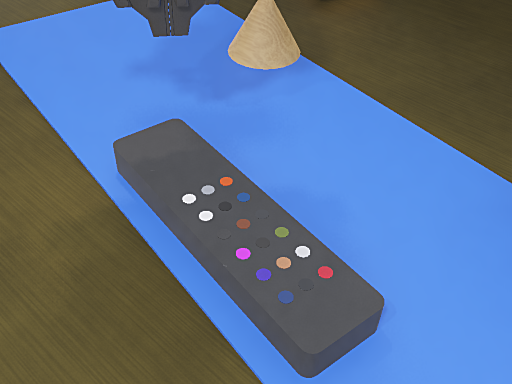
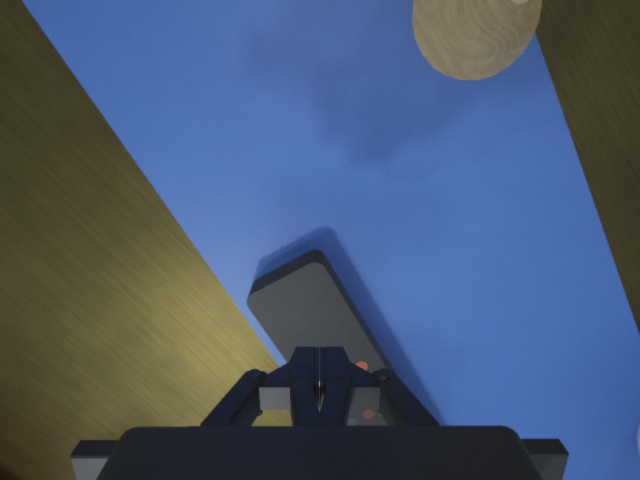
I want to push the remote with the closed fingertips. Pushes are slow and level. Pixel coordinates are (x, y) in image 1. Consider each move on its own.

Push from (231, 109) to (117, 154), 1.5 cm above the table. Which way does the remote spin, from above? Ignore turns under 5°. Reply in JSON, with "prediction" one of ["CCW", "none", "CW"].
{"prediction": "CCW"}

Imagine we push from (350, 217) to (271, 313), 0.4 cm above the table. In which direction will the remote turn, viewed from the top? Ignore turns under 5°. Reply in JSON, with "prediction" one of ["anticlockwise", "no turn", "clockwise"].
{"prediction": "clockwise"}

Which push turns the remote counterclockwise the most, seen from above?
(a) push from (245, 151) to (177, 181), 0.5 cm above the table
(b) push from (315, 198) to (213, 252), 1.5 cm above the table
(a)
